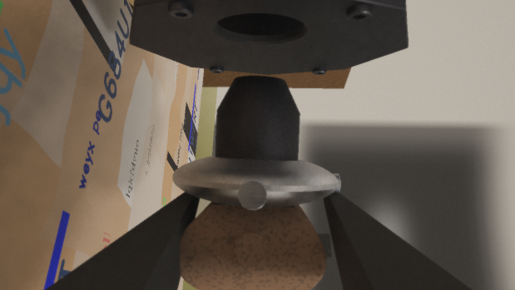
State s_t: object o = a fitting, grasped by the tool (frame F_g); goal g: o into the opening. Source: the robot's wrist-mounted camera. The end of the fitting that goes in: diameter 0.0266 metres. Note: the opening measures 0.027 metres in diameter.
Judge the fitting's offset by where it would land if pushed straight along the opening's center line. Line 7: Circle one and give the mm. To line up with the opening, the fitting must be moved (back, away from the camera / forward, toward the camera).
Forward, toward the camera, 5.4 mm
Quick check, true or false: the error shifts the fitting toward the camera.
False
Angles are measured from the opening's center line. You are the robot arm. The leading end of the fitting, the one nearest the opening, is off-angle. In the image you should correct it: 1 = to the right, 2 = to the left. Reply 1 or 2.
2
